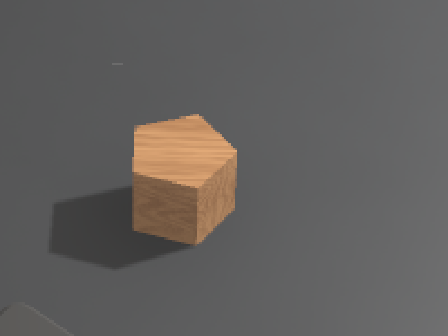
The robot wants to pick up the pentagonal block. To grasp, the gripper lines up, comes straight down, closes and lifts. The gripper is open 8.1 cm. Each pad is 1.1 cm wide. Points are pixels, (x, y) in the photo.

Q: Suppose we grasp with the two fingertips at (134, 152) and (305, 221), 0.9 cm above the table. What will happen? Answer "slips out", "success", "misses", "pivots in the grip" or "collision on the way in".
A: success
